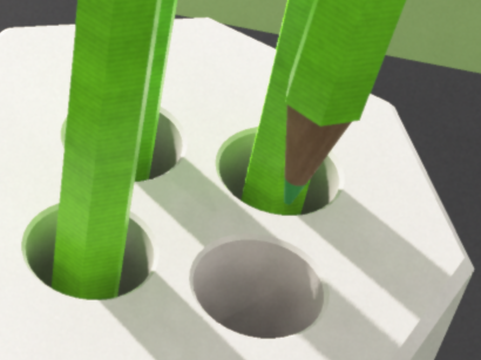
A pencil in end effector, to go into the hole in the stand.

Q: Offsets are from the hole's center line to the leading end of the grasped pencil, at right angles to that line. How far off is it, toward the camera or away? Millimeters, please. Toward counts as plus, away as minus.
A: -2.2 mm
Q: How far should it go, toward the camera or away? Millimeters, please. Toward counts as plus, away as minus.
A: +2.2 mm
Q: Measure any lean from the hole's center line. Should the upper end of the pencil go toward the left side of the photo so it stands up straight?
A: Yes
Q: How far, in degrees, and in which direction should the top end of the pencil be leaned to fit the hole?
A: 3° to the left
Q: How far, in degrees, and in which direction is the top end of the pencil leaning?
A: 3° to the right
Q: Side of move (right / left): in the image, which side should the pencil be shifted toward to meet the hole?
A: Left
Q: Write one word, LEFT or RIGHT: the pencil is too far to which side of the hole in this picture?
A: RIGHT
